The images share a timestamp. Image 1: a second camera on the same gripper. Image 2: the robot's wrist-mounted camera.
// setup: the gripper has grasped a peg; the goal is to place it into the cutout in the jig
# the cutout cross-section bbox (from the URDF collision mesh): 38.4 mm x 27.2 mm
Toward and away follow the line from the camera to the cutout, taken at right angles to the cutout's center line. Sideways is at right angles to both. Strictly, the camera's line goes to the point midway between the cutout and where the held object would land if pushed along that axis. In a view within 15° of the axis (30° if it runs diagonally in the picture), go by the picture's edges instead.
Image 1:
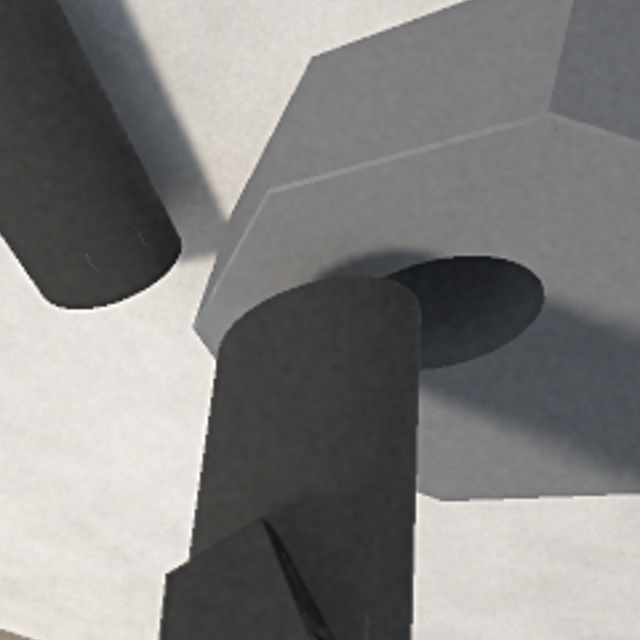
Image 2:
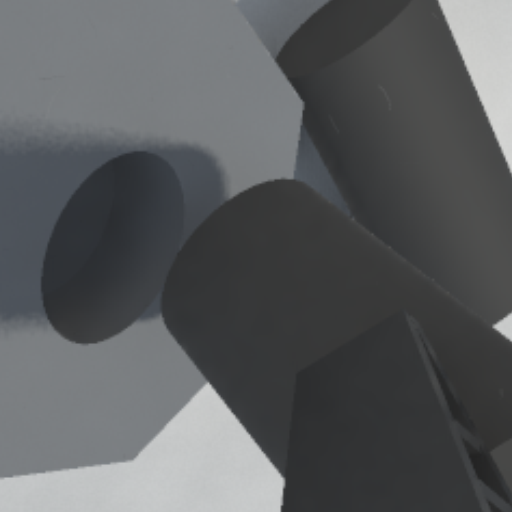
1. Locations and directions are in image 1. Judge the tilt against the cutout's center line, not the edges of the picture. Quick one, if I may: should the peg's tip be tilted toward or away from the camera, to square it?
Toward
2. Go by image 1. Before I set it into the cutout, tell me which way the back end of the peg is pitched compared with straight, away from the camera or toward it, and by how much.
Toward the camera by 6°
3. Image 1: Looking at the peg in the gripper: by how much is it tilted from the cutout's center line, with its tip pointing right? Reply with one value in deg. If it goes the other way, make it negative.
-9
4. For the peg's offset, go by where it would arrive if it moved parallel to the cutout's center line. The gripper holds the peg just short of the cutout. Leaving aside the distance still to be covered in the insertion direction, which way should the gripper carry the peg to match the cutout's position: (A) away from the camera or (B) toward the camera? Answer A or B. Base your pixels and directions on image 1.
A
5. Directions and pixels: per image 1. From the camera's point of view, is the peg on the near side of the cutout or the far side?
The near side.
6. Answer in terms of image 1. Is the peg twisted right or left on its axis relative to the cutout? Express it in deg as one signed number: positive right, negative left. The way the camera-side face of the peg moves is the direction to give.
14
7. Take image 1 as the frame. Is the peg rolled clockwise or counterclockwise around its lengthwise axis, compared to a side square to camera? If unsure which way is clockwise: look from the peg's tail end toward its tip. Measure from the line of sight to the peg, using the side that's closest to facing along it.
Counterclockwise
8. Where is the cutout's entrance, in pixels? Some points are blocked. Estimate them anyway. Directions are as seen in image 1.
[433, 317]
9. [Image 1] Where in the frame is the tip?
[313, 337]
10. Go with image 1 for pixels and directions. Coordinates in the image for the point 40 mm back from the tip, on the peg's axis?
[297, 518]
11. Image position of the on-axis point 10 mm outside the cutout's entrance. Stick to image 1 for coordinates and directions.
[422, 361]
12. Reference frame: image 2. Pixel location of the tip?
[241, 264]
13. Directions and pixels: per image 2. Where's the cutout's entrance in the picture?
[113, 250]
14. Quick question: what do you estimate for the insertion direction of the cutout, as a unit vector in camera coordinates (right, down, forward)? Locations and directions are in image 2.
[-0.36, -0.38, 0.85]
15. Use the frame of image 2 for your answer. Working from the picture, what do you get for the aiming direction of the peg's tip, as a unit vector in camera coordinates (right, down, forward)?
[-0.24, -0.52, 0.82]
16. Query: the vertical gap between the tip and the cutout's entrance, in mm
13 mm
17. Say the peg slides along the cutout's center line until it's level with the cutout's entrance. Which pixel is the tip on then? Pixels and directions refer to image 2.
[206, 246]
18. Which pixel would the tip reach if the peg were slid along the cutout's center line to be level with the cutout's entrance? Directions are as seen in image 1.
[330, 281]
